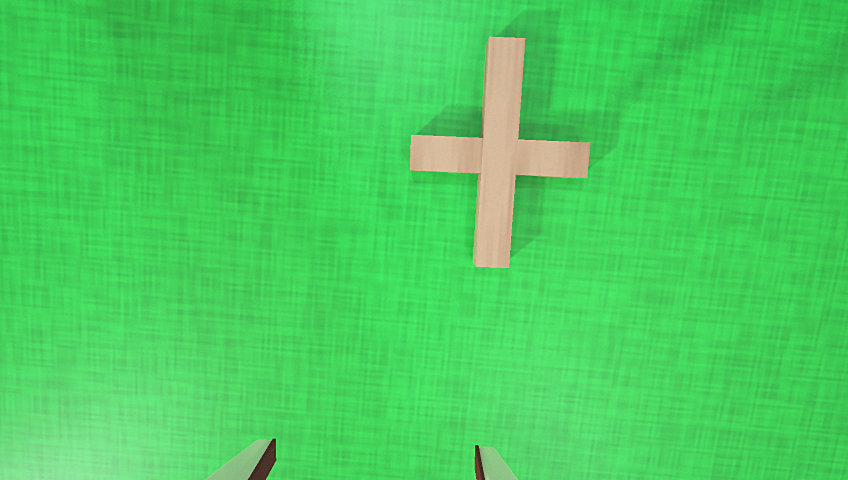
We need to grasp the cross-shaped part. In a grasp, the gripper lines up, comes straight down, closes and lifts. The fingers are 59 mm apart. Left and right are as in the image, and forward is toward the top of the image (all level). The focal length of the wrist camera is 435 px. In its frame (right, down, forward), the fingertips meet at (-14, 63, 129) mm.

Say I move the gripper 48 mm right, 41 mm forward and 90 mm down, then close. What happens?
It's held firmly, and lifts cleanly.

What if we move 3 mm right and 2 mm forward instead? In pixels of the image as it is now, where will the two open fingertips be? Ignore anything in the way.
(286, 443) and (485, 449)

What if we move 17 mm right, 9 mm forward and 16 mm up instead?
(317, 454) and (547, 462)

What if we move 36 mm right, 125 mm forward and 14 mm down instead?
(398, 23) and (601, 28)

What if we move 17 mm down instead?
(293, 419) and (469, 424)

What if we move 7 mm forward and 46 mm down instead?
(315, 362) and (462, 366)

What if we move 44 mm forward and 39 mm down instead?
(307, 276) and (465, 280)
